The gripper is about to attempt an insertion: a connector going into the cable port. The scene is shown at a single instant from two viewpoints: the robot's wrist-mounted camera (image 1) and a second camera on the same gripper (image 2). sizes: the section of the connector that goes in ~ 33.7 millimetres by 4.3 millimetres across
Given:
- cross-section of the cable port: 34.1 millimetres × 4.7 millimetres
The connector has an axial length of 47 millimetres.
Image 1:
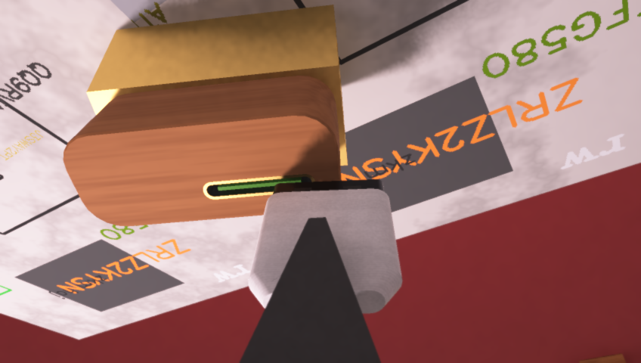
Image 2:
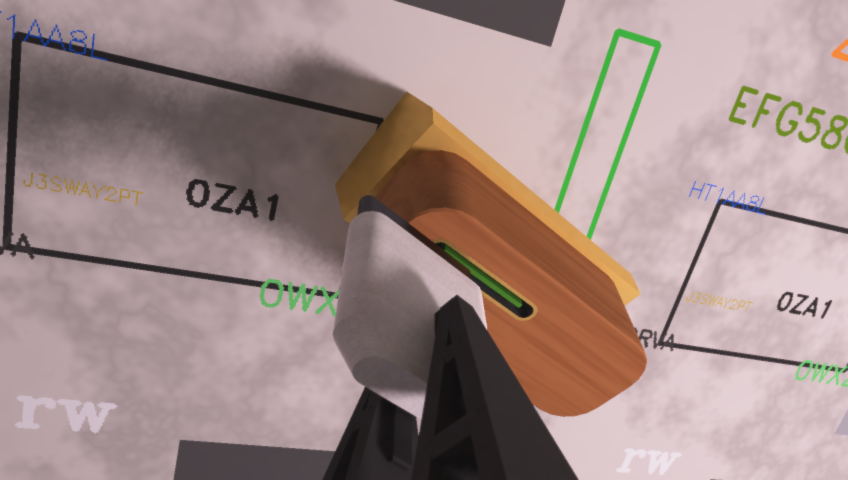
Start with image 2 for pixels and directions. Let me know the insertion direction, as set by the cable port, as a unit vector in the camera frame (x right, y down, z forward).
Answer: [-0.01, -0.56, 0.83]
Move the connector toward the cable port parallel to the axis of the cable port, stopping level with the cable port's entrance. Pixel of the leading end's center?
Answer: [417, 232]
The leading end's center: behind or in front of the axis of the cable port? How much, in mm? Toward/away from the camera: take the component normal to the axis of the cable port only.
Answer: 16 mm in front
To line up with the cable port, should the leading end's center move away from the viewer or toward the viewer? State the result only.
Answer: Away
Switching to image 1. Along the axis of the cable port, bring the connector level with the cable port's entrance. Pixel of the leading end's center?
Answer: [328, 181]
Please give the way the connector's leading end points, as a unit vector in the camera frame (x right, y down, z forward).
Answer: [0.04, -0.55, 0.84]
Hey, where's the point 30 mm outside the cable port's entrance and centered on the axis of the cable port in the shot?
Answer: [244, 250]
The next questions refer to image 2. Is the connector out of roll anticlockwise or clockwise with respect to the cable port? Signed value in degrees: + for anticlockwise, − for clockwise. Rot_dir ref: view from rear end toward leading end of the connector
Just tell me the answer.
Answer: -2
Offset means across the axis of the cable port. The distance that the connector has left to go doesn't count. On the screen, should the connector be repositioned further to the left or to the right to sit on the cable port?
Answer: It should be repositioned further to the right.
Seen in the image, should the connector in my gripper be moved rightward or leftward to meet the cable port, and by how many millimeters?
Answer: Rightward, 15 mm
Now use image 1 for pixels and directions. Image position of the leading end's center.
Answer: [328, 186]
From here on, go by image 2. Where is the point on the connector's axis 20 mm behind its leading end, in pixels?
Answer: [418, 295]
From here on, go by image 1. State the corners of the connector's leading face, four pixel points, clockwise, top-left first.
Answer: [274, 182], [381, 178], [381, 190], [276, 194]
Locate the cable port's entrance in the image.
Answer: [258, 186]
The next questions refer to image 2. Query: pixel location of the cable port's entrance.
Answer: [483, 281]
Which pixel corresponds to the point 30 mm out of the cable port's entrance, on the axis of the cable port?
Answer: [496, 370]
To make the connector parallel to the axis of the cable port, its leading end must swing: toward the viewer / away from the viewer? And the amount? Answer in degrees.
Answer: 1° away
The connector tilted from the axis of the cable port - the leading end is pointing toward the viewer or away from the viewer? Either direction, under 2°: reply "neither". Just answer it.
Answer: neither
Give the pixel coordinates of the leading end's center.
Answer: [417, 239]
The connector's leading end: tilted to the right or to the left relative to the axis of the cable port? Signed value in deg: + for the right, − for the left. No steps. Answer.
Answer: -1
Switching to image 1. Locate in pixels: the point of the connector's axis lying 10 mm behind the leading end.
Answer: [327, 205]
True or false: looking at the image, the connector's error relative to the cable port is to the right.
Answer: True
